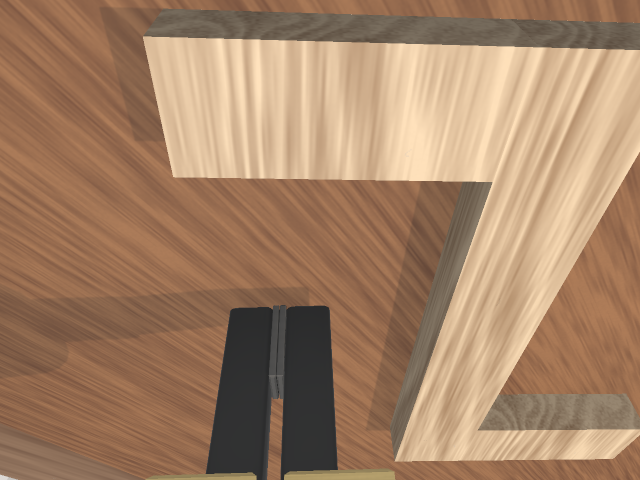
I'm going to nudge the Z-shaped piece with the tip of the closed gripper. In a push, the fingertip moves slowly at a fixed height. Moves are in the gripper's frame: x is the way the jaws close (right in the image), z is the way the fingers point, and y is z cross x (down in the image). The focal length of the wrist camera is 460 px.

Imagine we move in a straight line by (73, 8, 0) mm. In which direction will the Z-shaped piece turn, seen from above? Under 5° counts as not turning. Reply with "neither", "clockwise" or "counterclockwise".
neither

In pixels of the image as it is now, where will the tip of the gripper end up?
(532, 326)

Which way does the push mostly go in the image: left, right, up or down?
right

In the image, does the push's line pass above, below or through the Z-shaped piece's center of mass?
Through it
